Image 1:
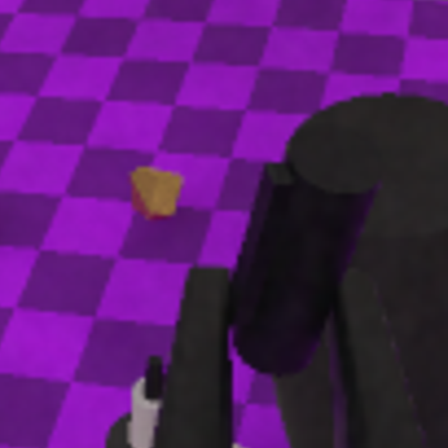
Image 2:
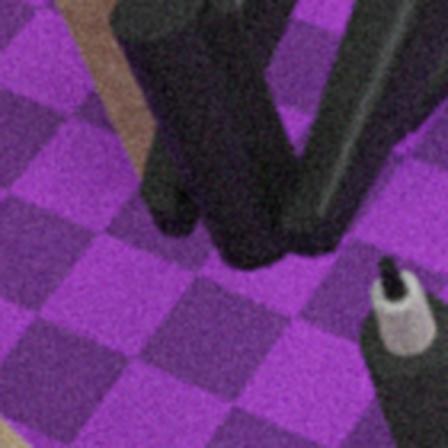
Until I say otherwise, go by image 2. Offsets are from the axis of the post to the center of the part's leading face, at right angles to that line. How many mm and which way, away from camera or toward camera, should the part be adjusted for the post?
7.6 mm toward the camera.

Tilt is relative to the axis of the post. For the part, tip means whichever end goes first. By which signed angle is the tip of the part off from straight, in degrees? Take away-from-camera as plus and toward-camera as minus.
-11°

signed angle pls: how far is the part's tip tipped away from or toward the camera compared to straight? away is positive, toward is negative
-11°

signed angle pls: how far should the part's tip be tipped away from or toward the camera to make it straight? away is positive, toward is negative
+11°

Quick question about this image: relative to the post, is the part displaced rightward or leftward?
It's displaced leftward.

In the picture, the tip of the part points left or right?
right
